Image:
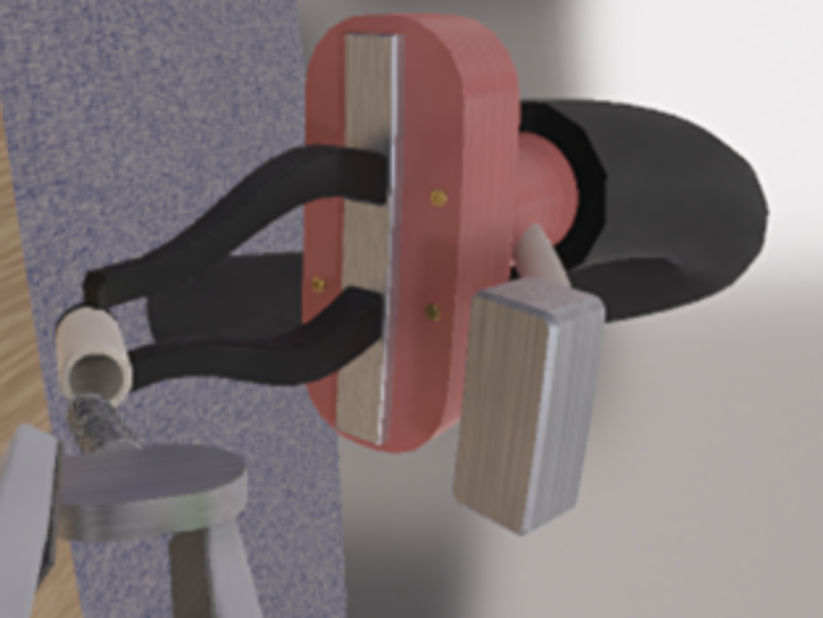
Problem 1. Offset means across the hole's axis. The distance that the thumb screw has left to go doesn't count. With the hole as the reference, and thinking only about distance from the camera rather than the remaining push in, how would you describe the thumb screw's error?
Further from the camera than the target
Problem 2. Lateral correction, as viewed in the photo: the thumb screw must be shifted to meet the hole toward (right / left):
Right
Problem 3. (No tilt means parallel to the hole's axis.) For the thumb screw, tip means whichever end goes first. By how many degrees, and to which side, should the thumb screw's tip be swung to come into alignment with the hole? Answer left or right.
7 degrees, right
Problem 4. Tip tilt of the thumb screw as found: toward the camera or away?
As found, the tip is tilted 8° away from the camera.
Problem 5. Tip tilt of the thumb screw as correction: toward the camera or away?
As correction, the tip should be tilted 8° toward the camera.
